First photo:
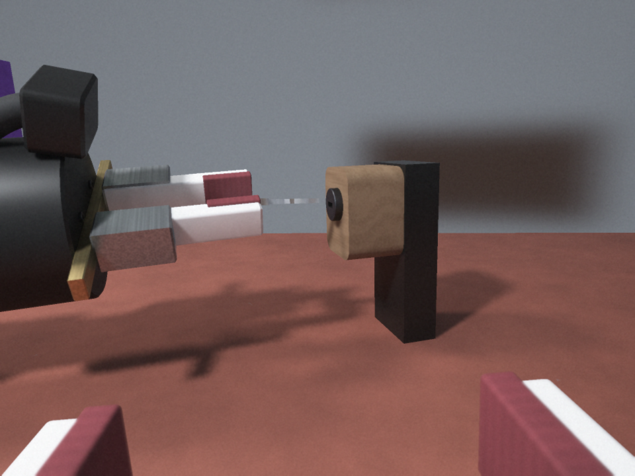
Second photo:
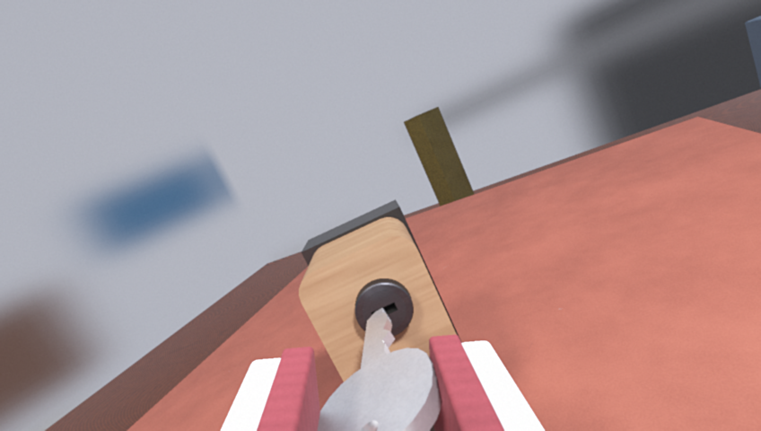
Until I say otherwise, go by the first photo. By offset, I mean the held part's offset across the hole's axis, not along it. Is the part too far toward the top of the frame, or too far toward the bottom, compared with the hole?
Too far toward the top
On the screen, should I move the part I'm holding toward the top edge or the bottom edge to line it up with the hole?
bottom
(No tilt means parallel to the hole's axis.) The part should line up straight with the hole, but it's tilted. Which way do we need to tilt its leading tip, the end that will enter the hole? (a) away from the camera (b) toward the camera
a
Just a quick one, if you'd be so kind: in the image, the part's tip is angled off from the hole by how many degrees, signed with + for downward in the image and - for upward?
+3°
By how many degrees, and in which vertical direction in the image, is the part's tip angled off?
3° down
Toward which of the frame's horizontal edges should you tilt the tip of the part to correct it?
Toward the top edge
